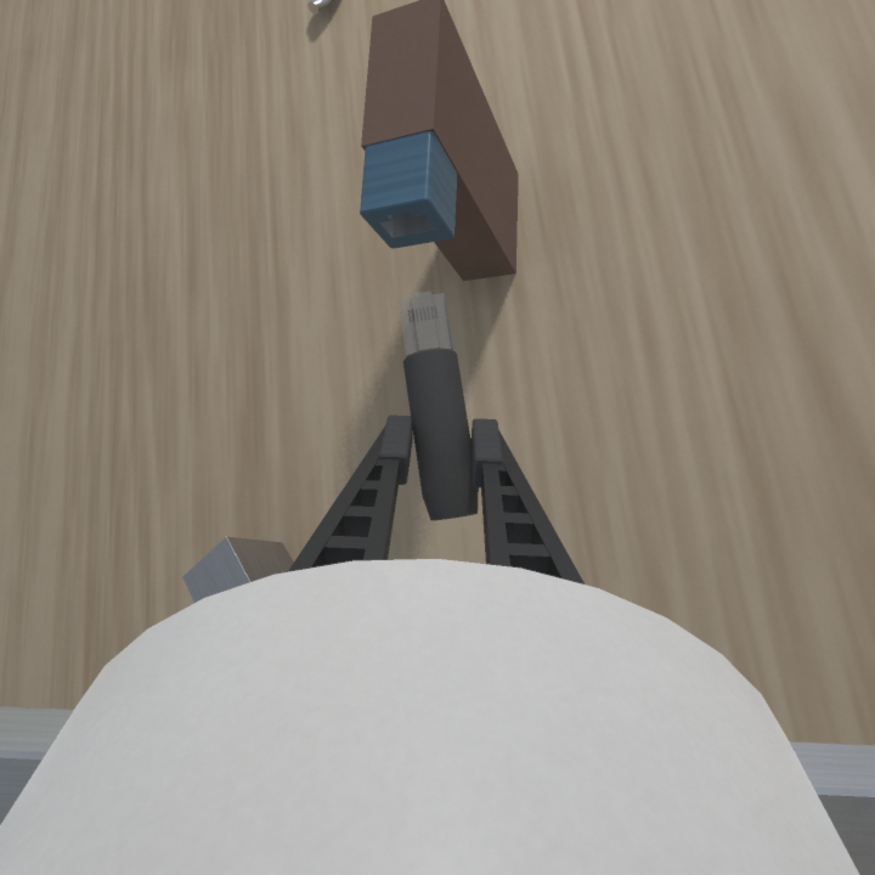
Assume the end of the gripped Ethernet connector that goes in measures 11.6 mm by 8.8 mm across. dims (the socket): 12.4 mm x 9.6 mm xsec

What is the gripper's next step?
Swing the gripped Ethernet connector's tail end 11° to the left, pivoting on its tip. Turn it 22° anticlockwise, as seen from its tail end. Shift the gripped Ethernet connector 4.5 mm to the left and 4.6 mm nearer to the camera. Then slide it straight in.
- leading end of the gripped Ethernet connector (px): (421, 300)
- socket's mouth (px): (408, 226)
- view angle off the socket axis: 59°
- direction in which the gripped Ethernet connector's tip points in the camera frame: [-0.15, -0.97, 0.18]
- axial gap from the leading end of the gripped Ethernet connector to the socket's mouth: 17.8 mm
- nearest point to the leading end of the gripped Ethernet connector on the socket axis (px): (403, 291)
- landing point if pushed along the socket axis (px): (425, 237)
